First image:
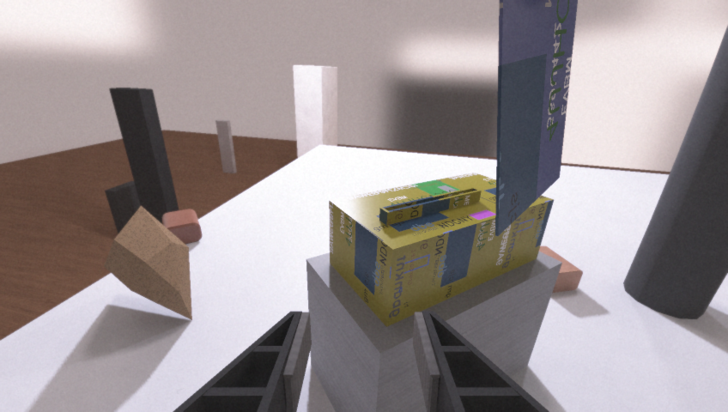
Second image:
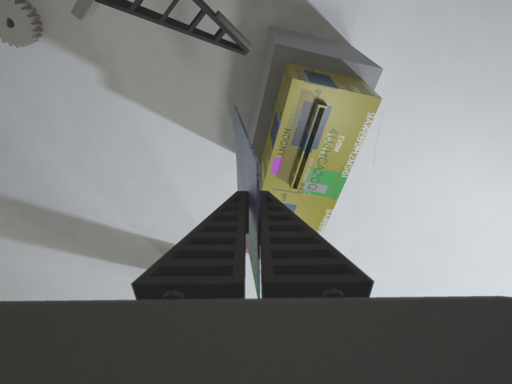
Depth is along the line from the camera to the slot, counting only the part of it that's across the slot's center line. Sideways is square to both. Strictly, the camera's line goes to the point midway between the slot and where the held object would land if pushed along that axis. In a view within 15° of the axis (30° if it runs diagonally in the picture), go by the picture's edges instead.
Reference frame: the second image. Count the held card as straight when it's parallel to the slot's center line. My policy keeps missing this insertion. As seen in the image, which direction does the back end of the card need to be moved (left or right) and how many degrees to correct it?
Left, 8 degrees
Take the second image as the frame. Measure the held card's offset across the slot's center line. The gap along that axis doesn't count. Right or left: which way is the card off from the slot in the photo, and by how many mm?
Left, 41.4 mm
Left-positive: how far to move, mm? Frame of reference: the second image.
-41.4 mm
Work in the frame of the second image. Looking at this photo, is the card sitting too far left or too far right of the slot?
It's sitting too far left.
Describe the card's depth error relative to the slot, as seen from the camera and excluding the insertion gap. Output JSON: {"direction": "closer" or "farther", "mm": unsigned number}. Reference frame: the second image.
{"direction": "closer", "mm": 11.6}
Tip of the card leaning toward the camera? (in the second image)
No
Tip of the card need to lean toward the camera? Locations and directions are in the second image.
Yes
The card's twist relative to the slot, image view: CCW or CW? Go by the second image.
CCW
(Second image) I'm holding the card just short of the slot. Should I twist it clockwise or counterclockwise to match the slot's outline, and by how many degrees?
Clockwise, 12 degrees.
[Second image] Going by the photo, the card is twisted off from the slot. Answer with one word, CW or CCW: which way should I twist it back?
CW
